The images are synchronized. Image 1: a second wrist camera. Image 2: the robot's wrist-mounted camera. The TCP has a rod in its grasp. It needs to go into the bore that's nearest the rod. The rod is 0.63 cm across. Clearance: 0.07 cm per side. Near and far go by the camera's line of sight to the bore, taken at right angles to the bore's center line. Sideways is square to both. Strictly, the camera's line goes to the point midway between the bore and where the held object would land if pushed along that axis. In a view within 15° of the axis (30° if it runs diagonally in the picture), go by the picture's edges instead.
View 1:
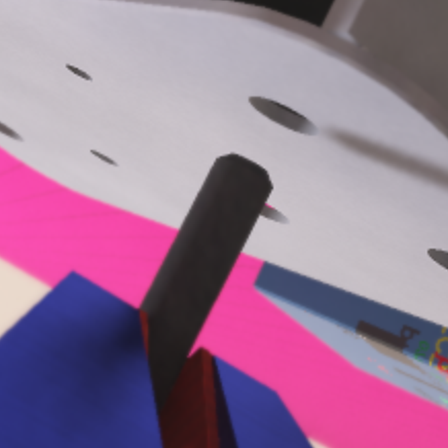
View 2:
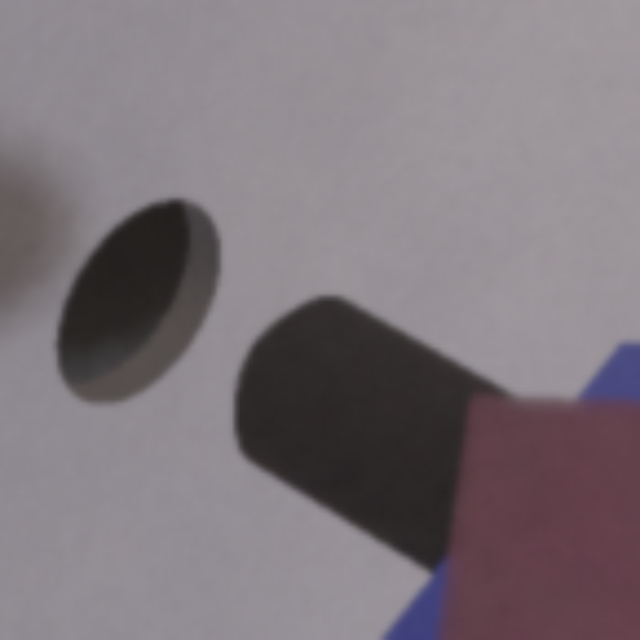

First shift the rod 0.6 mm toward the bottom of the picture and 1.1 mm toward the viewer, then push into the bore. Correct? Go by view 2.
Yes. It's already straight, so go ahead.
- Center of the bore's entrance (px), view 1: [283, 116]
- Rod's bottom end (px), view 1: [249, 163]
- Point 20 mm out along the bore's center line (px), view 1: [194, 296]
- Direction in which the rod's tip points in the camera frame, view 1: [0.49, -0.83, 0.25]
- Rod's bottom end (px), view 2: [277, 368]
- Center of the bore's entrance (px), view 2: [140, 301]
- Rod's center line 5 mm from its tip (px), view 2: [382, 430]
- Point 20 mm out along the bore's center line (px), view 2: [557, 564]
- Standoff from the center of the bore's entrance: 5.8 mm
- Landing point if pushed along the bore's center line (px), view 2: [165, 298]
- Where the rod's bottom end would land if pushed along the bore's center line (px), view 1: [274, 113]
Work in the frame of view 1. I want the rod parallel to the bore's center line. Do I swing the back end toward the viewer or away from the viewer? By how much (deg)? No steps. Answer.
Toward, 1.4°
